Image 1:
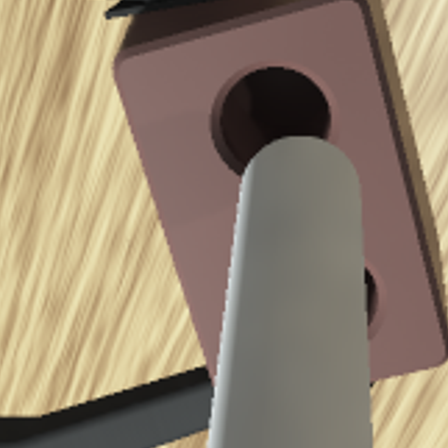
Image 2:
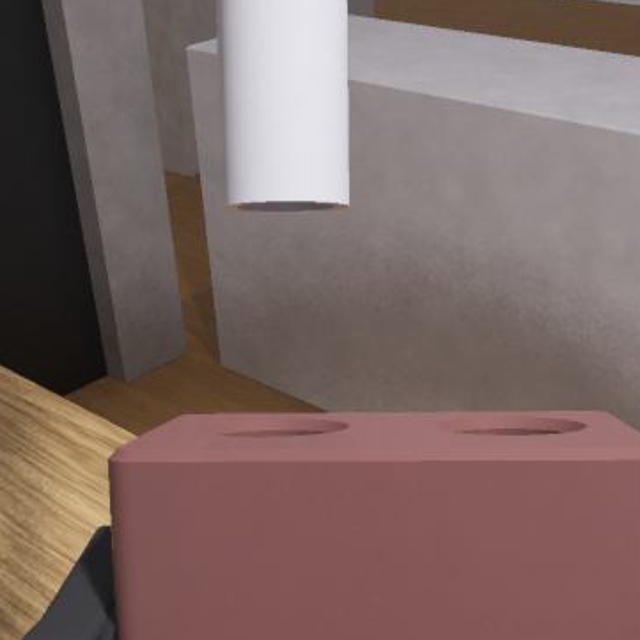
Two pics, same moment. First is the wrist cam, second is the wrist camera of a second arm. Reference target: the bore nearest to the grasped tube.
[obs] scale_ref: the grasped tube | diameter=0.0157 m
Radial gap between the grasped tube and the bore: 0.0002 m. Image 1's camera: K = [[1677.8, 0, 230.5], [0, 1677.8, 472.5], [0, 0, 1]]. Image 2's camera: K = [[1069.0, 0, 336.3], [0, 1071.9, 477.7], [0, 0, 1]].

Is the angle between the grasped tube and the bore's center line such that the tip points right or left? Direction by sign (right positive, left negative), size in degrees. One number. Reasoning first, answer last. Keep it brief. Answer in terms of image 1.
Tip at (300, 193)
50 mm back along its center line: (293, 361)
If it were straight, that would be at (288, 361)
The difference has a component of 4.9 px right
At about 9.54 px/mm, that's 4.9 / 9.54 = 0.5 mm
Its back end leans asin(0.5 / 50) = 1° that way, so its tip points left
=> -1
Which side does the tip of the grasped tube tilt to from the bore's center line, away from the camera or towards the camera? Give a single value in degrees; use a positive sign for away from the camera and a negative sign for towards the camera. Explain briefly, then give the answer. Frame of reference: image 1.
Tip at (300, 193)
50 mm back along its center line: (293, 361)
If it were straight, that would be at (288, 361)
The difference has a component of 0.5 px towards the camera
At about 8.6 px/mm, that's 0.5 / 8.6 = 0.1 mm
Its back end leans asin(0.1 / 50) = 0° that way
=> 0
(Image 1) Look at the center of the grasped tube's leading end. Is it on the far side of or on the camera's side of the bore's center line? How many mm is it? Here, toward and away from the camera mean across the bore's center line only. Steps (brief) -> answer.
Image 1: tip at (300, 193), bore at (275, 124)
Image 2: tip at (285, 207), bore at (273, 427)
Let g be the gap along the axis, d the offset away from image 1's camera, and s the offset to the right in image 1
s ≈ 4.3 mm
In image 1 it looks 8.4 mm out along the axis: 0.31 g + 0.95 d - 0.03 s = 8.4
In image 2 it looks 27.1 mm out along the axis: 0.99 g - 0.06 d + 0.1 s = 27.1
Solving: g = 27.0 mm, d = 0.2 mm
=> 0.2 mm to the far side
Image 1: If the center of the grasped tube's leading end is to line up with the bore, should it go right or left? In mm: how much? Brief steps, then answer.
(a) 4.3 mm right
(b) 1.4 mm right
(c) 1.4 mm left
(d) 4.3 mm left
Tip at (300, 193), bore at (275, 124)
Gap along the axis ≈ 26.8 mm
Pushed straight in, it lands at (304, 128)
Its miss has a component of 29.8 px right
Scale that way ≈ 6.92 px/mm
Offset = 29.8 / 6.92 = 4.3 mm
=> d
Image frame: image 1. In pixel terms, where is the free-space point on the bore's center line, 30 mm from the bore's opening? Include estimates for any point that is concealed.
(266, 197)
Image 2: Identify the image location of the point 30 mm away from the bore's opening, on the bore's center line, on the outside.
(267, 177)
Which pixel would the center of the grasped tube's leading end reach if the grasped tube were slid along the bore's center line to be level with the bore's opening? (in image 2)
(290, 423)
